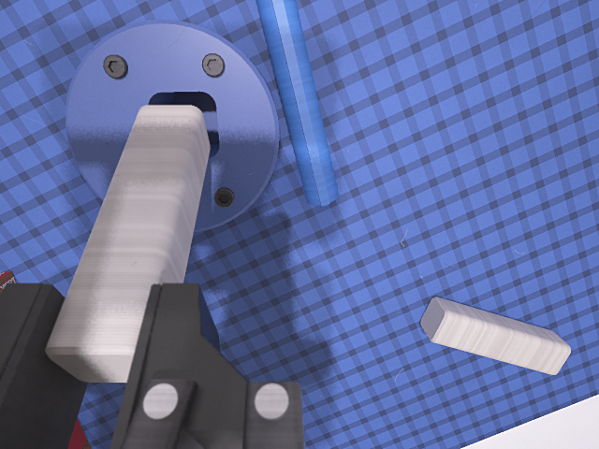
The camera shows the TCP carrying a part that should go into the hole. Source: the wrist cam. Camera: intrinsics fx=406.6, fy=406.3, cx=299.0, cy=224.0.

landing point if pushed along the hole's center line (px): (181, 126)
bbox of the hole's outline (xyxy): [146, 91, 220, 160]
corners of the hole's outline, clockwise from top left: (146, 92), (215, 91), (220, 158), (155, 160)

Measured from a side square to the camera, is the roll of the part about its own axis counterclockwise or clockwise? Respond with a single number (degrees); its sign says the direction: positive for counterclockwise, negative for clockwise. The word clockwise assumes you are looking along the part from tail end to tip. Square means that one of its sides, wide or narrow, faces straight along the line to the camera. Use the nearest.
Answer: 25

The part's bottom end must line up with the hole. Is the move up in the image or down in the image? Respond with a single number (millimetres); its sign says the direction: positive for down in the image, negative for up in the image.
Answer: 0.0

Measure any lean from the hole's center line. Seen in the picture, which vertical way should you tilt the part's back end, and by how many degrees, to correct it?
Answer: Up, 33°
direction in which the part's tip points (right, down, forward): [0.00, -0.79, 0.61]
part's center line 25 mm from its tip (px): (157, 196)

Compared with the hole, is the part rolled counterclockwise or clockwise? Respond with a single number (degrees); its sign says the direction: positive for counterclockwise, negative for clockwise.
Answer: 0

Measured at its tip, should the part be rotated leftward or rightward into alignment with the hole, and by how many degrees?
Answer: Leftward, 3°
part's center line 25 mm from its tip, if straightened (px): (151, 141)
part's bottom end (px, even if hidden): (176, 128)
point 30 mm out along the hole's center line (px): (157, 140)
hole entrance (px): (184, 126)
